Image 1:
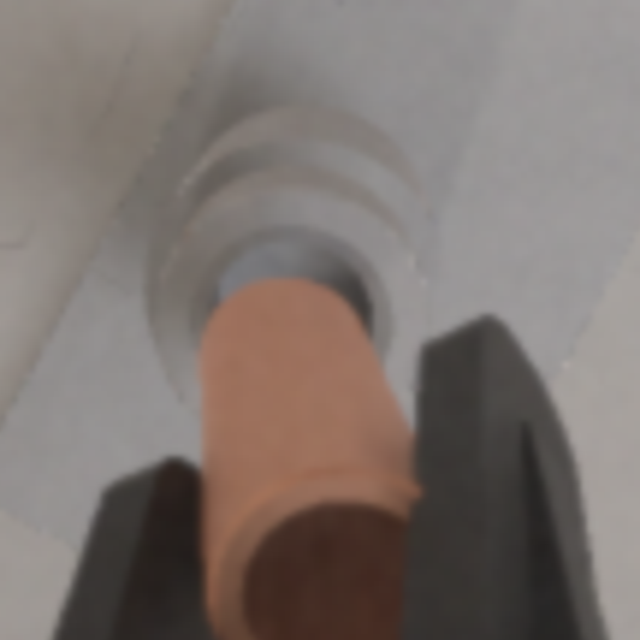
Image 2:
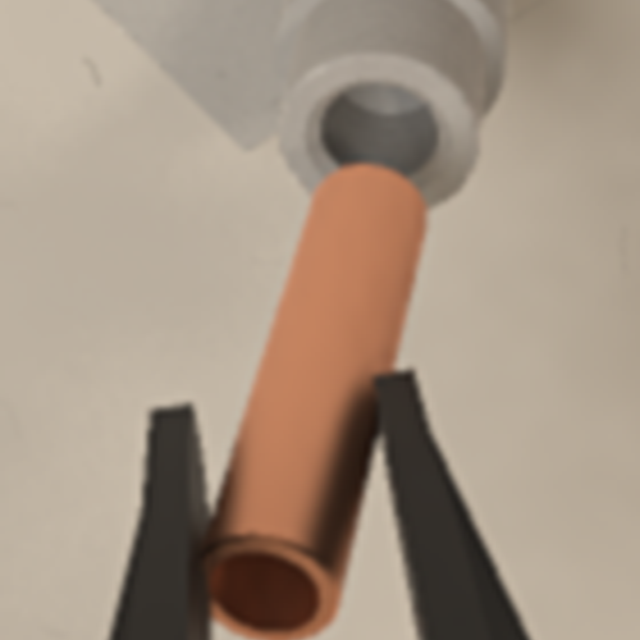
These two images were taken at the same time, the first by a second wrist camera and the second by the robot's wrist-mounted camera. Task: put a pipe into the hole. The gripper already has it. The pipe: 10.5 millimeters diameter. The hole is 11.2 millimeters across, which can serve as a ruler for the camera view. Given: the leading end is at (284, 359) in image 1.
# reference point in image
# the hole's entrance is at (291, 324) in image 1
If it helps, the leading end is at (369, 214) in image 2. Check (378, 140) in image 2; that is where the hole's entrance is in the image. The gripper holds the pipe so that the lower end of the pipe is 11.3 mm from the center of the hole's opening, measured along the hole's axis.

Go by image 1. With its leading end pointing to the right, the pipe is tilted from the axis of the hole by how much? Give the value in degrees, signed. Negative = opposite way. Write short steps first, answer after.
Leading end at (284, 359)
30 mm back along its center line: (316, 489)
If it were straight, that would be at (264, 489)
The difference has a component of 51.4 px to the right
At about 21.5 px/mm, that's 51.4 / 21.5 = 2.4 mm
Its back end leans asin(2.4 / 30) = 5° that way, so its leading end points to the left
Answer: -5
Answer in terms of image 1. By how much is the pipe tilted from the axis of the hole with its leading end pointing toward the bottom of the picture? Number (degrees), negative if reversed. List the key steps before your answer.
Leading end at (284, 359)
30 mm back along its center line: (316, 489)
If it were straight, that would be at (264, 489)
The difference has a component of 0.0 px toward the top of the picture
At about 20.19 px/mm, that's 0.0 / 20.19 = 0.0 mm
Its back end leans asin(0.0 / 30) = 0° that way
Answer: 0
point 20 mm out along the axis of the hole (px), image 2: (358, 276)
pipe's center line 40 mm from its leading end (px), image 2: (280, 536)
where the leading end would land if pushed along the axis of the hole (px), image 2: (379, 140)
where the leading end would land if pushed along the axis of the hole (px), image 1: (289, 325)
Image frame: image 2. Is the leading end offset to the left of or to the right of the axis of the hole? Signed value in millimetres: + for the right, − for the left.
0.2
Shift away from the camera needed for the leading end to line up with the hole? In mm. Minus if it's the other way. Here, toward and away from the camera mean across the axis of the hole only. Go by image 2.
0.0
